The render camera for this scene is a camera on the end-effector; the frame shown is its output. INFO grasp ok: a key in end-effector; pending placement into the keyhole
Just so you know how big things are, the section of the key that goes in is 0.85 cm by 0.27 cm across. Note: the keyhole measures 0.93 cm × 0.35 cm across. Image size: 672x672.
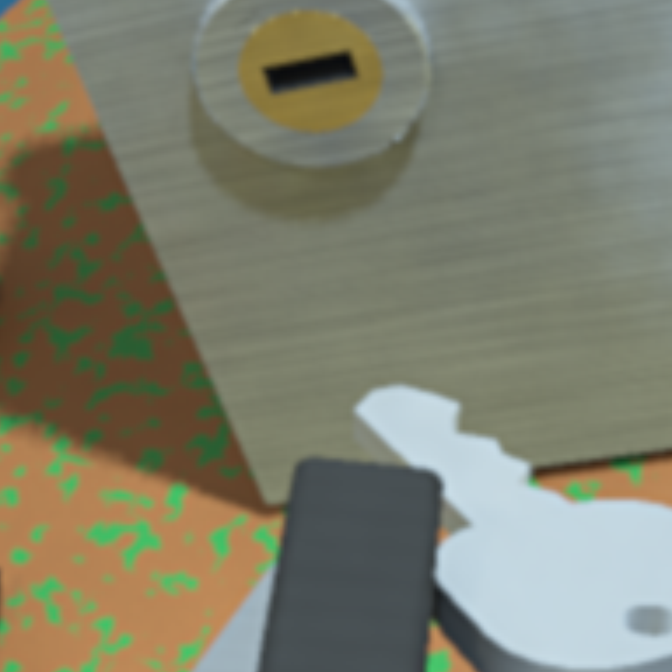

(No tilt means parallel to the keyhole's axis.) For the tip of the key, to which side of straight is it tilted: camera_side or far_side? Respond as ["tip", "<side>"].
["tip", "far_side"]

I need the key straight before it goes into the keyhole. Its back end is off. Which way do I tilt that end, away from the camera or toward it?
Away from the camera.

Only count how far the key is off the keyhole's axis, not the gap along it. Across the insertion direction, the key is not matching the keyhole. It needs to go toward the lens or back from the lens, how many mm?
Toward the lens, 6.1 mm.

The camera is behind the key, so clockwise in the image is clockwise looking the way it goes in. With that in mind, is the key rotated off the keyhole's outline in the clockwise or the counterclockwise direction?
It's rotated off in the clockwise direction.

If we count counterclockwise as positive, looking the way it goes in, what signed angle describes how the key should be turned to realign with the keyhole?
18°

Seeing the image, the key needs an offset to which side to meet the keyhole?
The left

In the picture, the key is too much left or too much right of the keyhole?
Too much right

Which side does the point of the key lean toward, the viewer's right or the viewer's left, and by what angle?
The viewer's left, 24°

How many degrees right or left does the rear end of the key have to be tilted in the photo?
24° left.

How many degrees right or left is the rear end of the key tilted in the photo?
24° right.
